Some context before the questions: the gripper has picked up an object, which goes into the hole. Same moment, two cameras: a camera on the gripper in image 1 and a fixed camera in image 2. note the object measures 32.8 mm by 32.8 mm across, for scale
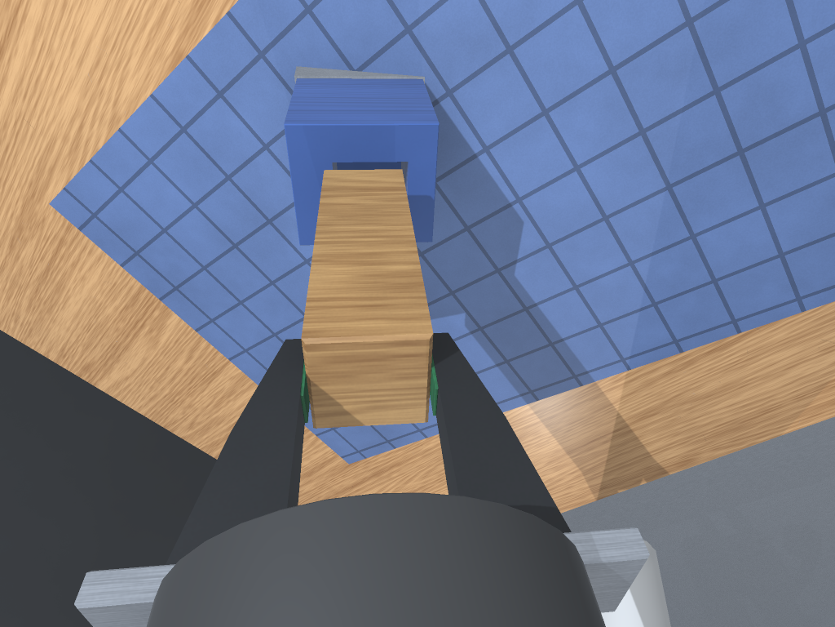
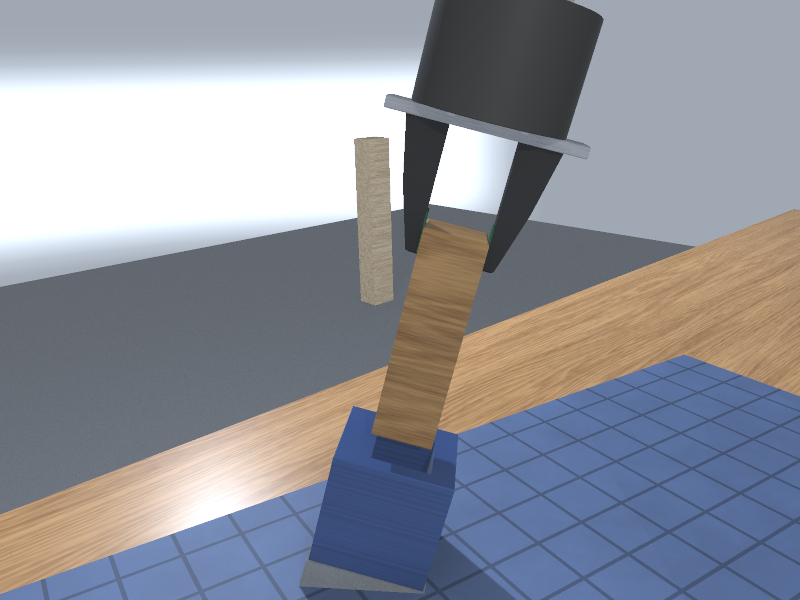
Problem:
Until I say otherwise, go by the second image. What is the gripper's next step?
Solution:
Tilt the object's rear end 3° toward the viewer, pivoting on its leading end. Shift the object 3.3 mm to the right and 1.7 mm toward the viewer. Then push it straight in.
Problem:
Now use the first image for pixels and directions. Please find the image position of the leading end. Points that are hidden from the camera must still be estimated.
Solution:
(364, 204)
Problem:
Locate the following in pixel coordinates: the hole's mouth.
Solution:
(371, 196)
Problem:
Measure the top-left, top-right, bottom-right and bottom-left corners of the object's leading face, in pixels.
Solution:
(326, 171), (399, 170), (399, 235), (331, 236)
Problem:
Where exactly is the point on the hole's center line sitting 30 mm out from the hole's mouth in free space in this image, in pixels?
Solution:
(373, 229)
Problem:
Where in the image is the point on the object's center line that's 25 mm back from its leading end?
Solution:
(365, 231)
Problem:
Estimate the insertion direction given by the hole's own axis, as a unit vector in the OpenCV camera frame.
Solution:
[-0.10, -0.63, 0.77]
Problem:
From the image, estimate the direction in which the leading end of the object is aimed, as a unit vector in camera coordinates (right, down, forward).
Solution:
[-0.09, -0.59, 0.80]
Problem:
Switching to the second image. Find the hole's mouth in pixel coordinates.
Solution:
(404, 449)
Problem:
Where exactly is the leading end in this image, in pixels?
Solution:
(403, 429)
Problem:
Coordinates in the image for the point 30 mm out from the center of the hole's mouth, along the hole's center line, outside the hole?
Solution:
(417, 402)
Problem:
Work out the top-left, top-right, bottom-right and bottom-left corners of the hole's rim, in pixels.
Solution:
(379, 427), (435, 442), (431, 474), (370, 457)
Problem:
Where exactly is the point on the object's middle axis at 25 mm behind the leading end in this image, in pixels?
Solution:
(414, 388)
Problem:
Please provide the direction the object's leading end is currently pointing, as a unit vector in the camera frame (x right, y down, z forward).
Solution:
[-0.23, 0.93, 0.28]
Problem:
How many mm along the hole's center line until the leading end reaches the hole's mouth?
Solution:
11.2 mm
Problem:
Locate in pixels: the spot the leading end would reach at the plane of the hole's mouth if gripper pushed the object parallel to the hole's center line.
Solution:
(398, 446)
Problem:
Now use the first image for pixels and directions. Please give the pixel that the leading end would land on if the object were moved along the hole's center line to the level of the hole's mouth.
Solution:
(364, 193)
